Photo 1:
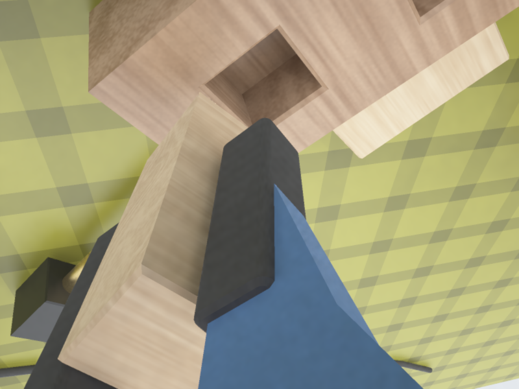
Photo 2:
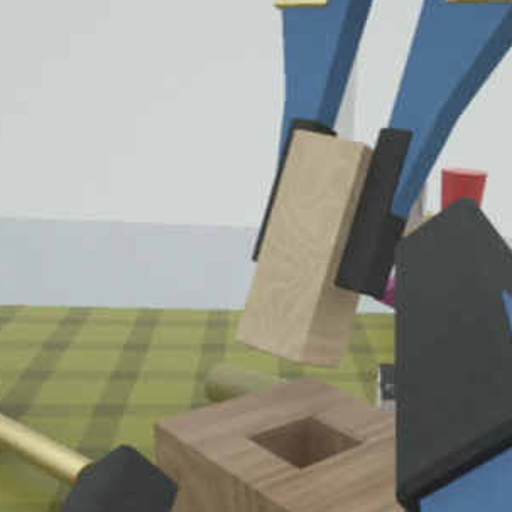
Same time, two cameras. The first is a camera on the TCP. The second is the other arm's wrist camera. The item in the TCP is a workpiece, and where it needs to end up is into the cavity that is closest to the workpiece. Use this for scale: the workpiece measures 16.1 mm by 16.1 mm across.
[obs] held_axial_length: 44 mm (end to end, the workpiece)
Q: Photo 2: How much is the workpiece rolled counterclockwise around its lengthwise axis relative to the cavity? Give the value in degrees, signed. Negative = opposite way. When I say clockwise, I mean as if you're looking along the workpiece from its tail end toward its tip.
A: 14
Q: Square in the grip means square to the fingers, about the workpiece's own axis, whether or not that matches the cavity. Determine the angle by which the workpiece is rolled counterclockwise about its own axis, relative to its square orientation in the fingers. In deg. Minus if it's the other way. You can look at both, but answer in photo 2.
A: 13
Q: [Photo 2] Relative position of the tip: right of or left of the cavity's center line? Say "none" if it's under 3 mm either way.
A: Left
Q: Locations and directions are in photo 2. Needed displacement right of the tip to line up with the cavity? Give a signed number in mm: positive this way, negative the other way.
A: 4.1
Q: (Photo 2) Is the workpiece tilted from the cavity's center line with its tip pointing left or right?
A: Left
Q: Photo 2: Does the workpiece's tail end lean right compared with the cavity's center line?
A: Yes
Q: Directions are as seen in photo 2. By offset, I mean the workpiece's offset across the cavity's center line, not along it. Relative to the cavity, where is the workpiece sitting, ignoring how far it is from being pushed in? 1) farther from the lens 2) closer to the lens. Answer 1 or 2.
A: 1
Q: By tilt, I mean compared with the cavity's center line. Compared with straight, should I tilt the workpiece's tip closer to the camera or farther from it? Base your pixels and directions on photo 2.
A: Farther from the camera.
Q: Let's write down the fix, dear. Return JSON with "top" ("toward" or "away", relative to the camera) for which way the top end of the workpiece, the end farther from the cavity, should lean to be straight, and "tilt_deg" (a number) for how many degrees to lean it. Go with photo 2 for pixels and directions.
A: {"top": "toward", "tilt_deg": 15}
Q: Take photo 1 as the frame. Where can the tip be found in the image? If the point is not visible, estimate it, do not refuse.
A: (211,152)
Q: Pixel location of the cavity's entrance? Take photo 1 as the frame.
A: (266,88)
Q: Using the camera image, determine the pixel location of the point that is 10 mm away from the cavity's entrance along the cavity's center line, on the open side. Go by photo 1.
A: (279,120)
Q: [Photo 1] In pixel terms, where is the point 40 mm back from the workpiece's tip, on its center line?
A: (174,324)
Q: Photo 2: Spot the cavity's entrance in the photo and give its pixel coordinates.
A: (305,437)
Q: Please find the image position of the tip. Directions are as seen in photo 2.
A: (287,355)
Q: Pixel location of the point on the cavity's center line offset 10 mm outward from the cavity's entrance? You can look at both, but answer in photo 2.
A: (307,391)
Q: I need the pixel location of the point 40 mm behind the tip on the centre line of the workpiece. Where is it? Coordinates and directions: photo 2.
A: (343,168)
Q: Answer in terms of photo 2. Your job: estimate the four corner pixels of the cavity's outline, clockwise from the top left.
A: (245,434), (309,412), (365,440), (300,466)
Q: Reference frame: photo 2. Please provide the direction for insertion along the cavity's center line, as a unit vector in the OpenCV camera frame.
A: [-0.07, 0.93, 0.37]
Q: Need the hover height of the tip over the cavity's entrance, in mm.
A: 12.5 mm
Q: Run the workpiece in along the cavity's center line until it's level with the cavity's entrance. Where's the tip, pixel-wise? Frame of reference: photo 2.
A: (286,410)
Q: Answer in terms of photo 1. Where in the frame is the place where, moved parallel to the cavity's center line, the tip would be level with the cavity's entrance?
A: (201,109)
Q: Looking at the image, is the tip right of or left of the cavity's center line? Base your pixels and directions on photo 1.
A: Left
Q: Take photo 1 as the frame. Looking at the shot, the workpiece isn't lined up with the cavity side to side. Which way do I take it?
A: Right
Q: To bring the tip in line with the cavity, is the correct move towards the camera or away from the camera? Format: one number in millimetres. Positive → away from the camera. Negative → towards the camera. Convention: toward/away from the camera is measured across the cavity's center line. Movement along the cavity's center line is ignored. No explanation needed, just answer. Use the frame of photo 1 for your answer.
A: -0.2
